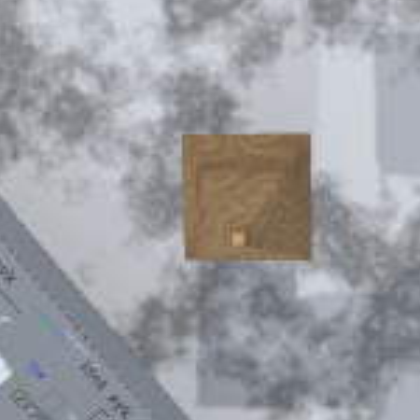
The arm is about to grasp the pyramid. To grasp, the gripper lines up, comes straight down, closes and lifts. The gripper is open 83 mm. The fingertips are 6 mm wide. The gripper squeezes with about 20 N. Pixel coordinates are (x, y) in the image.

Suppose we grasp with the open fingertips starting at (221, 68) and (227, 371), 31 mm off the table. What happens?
It's held firmly, and lifts cleanly.
